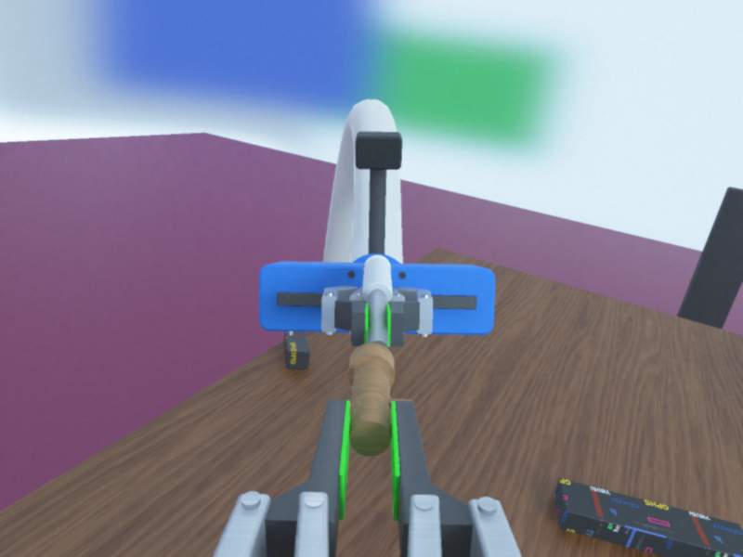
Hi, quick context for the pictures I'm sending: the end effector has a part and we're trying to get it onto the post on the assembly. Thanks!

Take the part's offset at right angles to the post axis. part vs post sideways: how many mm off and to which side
2 mm, left
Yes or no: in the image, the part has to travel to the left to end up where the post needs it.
No
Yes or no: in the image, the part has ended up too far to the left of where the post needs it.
Yes
